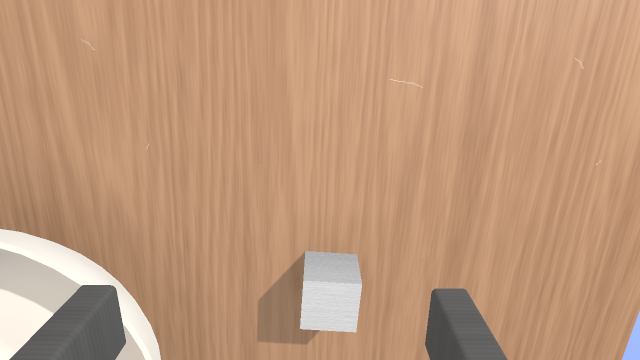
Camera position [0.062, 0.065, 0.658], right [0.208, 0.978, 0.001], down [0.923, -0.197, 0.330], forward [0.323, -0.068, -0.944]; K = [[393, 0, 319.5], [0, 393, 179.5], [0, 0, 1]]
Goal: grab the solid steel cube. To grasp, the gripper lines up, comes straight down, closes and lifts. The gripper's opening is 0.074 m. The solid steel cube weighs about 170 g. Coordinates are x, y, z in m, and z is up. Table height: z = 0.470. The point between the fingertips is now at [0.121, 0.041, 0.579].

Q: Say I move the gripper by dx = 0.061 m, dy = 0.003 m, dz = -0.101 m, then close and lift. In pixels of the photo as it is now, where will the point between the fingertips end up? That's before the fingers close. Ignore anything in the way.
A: [327, 282]

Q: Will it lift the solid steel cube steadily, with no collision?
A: Yes.

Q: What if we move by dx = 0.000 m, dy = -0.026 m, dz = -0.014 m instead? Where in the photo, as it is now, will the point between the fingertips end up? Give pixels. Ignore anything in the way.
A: [191, 299]

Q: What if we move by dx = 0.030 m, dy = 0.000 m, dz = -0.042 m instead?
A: [307, 306]
